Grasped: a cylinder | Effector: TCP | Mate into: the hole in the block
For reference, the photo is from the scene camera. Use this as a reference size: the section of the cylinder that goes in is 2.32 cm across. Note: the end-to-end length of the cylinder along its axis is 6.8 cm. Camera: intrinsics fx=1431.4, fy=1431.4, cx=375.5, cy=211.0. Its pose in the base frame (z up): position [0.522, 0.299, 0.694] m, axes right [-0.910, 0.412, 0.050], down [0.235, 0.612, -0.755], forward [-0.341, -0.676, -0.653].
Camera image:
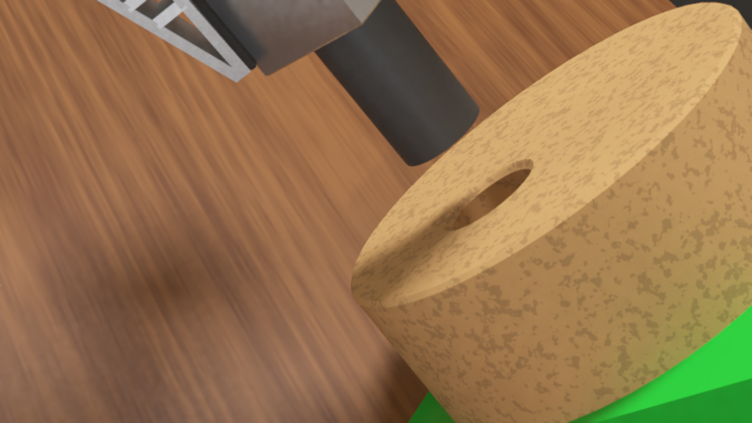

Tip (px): (442, 135)
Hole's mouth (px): (487, 194)
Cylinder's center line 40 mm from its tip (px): (343, 12)
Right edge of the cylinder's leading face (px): (478, 106)
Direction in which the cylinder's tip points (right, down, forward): [0.61, 0.73, 0.31]
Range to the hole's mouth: 36.2 cm
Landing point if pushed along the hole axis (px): (486, 192)

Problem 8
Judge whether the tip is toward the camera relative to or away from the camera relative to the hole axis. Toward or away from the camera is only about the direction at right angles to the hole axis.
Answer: Away

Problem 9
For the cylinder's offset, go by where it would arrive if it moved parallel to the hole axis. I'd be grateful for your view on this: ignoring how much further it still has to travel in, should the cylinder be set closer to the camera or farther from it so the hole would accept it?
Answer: closer

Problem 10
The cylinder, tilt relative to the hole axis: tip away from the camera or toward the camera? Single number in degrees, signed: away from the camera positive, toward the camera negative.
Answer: 5

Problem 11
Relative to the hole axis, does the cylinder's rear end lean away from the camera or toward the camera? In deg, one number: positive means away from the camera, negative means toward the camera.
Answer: -5

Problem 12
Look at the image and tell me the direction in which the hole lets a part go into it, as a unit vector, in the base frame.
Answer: [-0.45, 0.56, -0.69]

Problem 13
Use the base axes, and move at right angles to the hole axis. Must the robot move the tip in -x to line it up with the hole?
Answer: No

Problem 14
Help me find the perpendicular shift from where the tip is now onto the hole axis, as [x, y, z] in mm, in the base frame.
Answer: [0.8, 1.8, 1.0]
